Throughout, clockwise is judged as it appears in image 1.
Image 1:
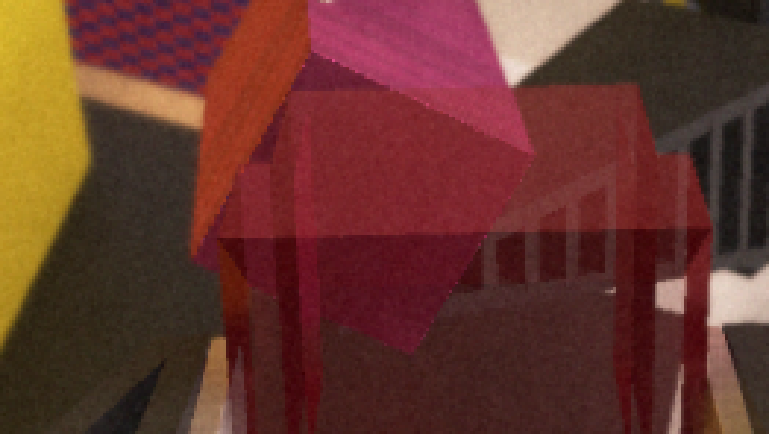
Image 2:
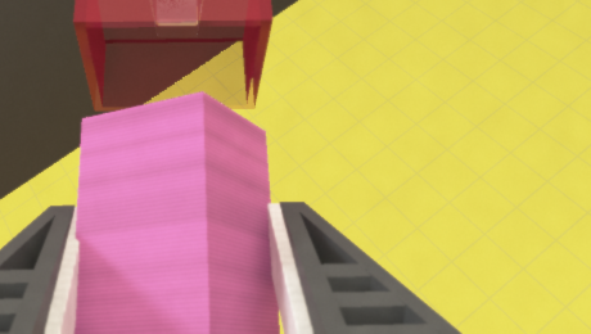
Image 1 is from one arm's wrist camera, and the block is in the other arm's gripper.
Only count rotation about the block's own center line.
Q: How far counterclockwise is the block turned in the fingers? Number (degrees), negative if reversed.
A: -31
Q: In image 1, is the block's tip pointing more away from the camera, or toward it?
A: toward
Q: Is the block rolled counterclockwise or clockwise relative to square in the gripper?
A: clockwise
